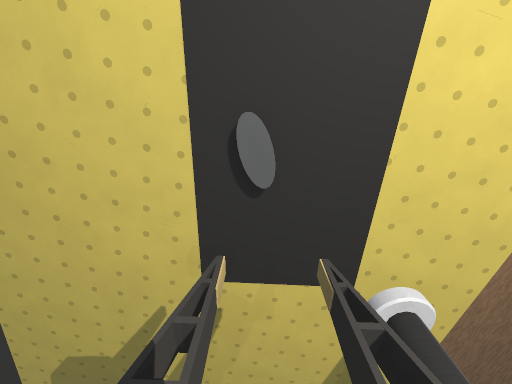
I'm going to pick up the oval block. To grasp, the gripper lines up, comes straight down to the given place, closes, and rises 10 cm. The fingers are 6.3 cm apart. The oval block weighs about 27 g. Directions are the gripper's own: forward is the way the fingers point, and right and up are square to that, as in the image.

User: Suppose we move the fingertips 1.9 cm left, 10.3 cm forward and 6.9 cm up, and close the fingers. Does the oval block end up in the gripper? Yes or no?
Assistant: Yes

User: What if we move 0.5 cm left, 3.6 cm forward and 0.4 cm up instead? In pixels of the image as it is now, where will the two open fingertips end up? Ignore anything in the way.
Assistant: (226, 231) and (302, 233)

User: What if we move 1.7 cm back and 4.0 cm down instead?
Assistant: (223, 328) and (316, 331)

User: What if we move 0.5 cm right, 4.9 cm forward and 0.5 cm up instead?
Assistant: (239, 222) and (310, 224)

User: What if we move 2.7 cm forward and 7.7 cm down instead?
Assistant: (232, 310) and (300, 313)
